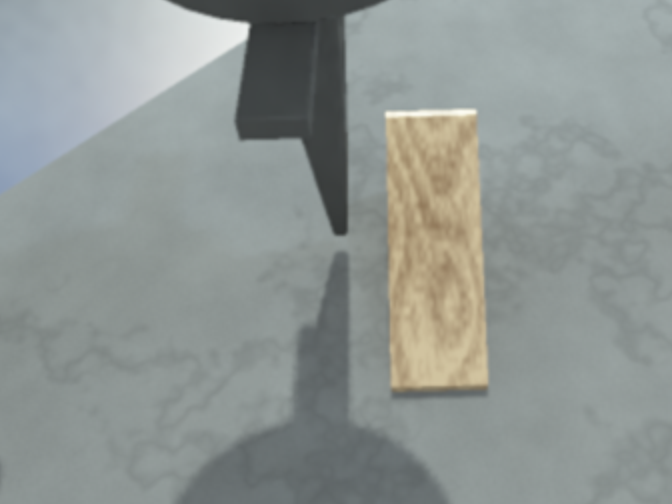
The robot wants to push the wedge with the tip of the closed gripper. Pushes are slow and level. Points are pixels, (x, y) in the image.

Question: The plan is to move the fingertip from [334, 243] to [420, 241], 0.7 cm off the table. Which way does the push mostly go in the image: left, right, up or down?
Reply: right

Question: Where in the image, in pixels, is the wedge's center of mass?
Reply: [434, 228]

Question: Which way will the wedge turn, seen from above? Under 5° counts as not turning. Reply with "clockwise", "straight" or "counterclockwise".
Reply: straight
